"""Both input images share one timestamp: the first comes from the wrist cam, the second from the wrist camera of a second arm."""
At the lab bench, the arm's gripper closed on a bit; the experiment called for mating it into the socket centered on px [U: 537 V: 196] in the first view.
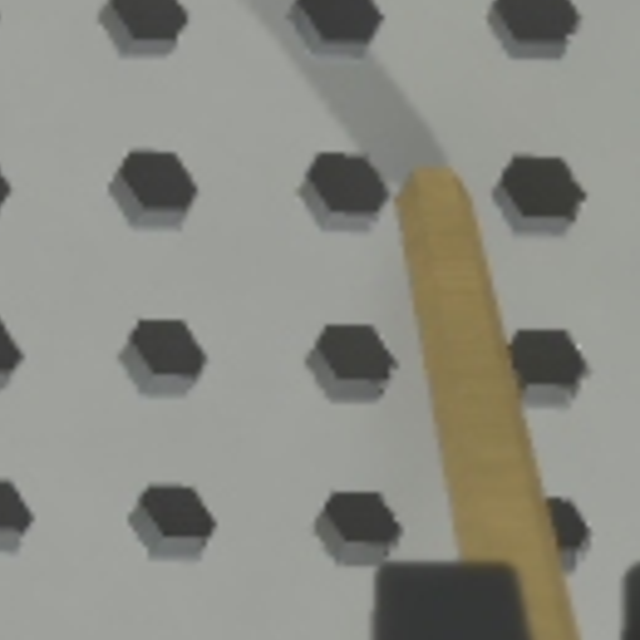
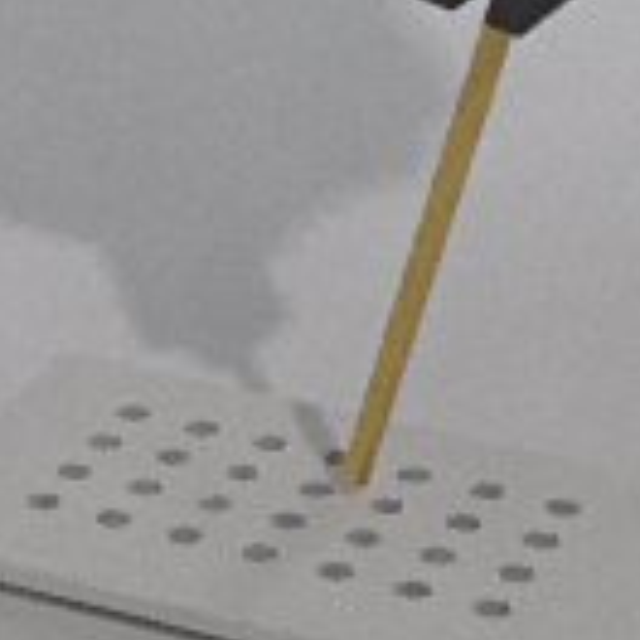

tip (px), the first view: (432, 197)
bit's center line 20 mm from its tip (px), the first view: (467, 363)
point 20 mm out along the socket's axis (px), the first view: (476, 368)
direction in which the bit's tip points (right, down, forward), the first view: [0.00, -0.26, 0.97]
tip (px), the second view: (353, 481)
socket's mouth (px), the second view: (388, 505)
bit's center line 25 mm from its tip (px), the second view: (419, 273)
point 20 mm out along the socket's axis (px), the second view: (403, 331)
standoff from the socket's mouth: 1.7 mm
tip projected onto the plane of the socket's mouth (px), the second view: (352, 495)
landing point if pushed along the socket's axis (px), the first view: (437, 184)
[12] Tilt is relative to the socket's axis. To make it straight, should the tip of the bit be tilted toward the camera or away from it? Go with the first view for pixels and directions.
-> The tip should be tilted 5.0° toward the camera.
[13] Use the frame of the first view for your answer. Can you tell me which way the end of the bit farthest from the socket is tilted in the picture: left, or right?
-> Right
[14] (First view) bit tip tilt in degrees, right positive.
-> -10.6
